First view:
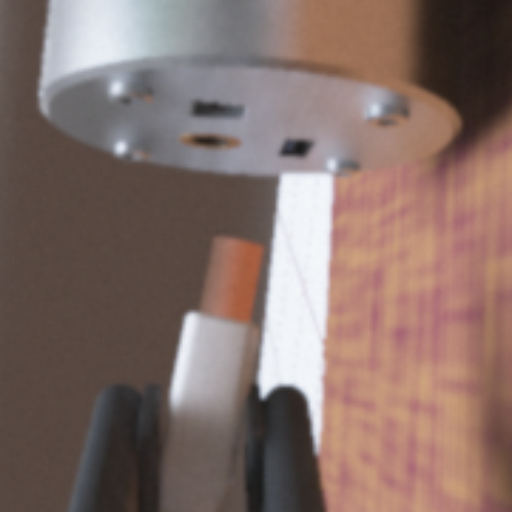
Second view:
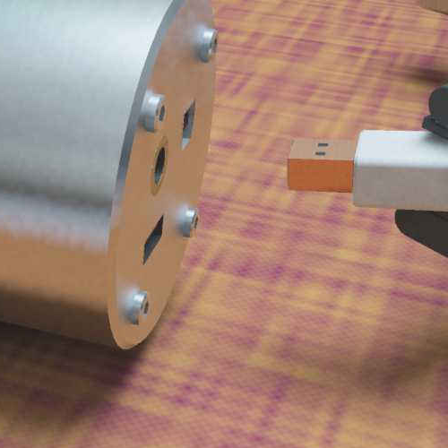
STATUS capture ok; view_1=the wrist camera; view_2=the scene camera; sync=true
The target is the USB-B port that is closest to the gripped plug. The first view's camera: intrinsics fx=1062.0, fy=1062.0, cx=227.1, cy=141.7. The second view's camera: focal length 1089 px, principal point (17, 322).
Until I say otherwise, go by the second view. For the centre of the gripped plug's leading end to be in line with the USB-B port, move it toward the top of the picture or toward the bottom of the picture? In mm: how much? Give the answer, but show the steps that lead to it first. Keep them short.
Tip at (290, 165), USB-B port at (188, 125)
Gap along the axis ≈ 20.3 mm
Pushed straight in, it lands at (185, 148)
Its miss has a component of 23.0 px toward the bottom of the picture
Scale that way ≈ 5.29 px/mm
Offset = 23.0 / 5.29 = 4.3 mm
Answer: Up, 4.3 mm
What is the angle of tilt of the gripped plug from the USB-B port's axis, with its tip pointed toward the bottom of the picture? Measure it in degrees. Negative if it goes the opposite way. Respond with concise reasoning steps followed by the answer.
Tip at (290, 165)
20 mm back along its center line: (402, 169)
If it were straight, that would be at (400, 184)
The difference has a component of 14.5 px toward the top of the picture
At about 5.62 px/mm, that's 14.5 / 5.62 = 2.6 mm
Its back end leans asin(2.6 / 20) = 7° that way, so its tip points toward the bottom of the picture
Answer: 7
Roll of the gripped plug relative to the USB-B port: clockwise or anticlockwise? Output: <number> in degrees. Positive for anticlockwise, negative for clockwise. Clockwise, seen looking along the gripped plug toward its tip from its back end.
5
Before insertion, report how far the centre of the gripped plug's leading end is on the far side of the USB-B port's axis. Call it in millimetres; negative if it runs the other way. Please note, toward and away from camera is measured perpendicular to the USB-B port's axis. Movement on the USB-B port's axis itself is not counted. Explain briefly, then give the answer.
The second view: tip at (290, 165), USB-B port at (188, 125)
The first view: tip at (239, 243), USB-B port at (218, 110)
Let g be the gap along the axis, d the offset away from the second view's camera, and s the offset downward in the second view
s ≈ 4.3 mm
In the second view it looks 20.1 mm out along the axis: 0.98 g + 0.2 d = 20.1
In the first view it looks 4.4 mm across the axis (right is positive): 0.45 d + 0.89 s = 4.4
Solving: g = 20.3 mm, d = 1.3 mm
Answer: 1.3
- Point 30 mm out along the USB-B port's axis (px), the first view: (205, 306)
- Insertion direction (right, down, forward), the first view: [0.06, -0.97, 0.25]
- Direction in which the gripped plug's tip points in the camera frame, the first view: [0.19, -0.94, 0.28]
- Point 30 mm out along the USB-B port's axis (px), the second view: (347, 151)
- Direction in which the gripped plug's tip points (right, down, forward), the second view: [-0.93, -0.09, 0.36]
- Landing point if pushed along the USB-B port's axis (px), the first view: (247, 114)
